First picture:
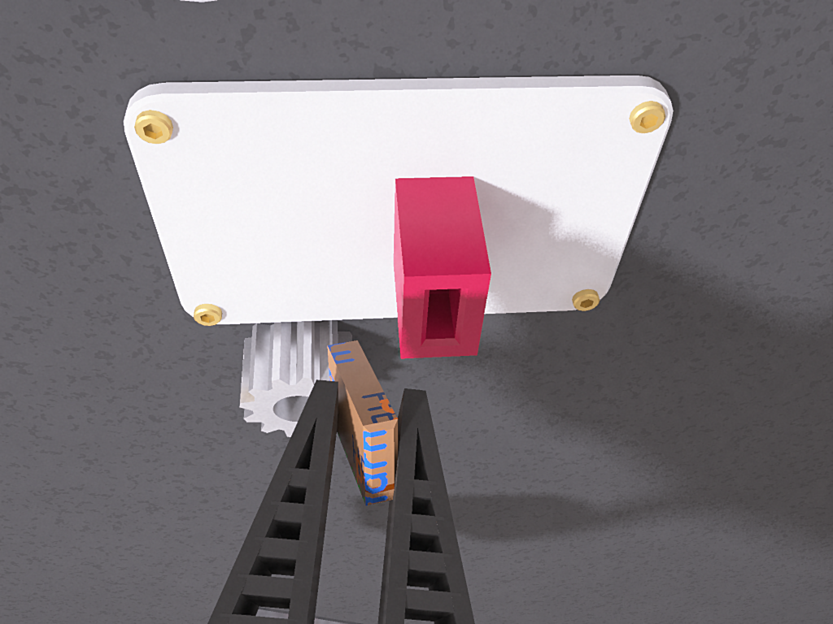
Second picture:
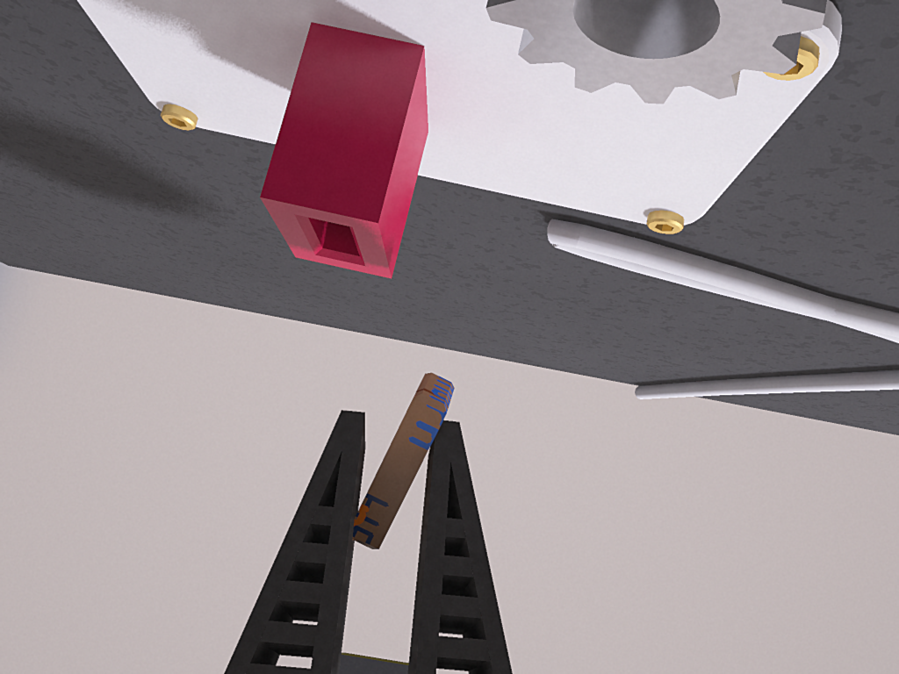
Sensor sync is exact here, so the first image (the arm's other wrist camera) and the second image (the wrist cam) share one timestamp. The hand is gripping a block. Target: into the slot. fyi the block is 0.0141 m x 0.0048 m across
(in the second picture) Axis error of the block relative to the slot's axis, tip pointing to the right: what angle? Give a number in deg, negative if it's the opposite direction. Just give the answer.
11
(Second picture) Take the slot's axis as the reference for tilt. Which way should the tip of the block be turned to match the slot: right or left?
Left
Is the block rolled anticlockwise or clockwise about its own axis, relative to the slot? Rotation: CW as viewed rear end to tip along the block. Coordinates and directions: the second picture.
Clockwise
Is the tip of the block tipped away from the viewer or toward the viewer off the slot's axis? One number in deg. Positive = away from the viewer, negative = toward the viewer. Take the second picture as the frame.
-24
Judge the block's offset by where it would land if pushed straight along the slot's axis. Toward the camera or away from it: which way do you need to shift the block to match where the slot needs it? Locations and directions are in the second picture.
Toward
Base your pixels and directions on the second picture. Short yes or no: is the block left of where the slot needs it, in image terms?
No
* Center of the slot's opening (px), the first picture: [443, 318]
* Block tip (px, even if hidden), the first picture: [343, 377]
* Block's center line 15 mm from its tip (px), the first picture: [368, 433]
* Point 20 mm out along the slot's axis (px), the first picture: [455, 415]
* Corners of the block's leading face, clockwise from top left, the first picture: [331, 346], [351, 343], [354, 407], [335, 411]
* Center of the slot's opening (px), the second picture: [332, 242]
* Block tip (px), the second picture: [437, 387]
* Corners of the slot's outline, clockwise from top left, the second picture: [303, 218], [345, 227], [358, 262], [320, 254]
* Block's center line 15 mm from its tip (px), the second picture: [391, 480]
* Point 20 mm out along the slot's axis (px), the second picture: [293, 384]
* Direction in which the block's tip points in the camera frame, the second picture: [0.43, -0.88, -0.19]
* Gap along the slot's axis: 15.3 mm
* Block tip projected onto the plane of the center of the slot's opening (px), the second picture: [462, 282]
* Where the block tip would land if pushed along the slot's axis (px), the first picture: [341, 303]
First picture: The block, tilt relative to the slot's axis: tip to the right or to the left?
Left
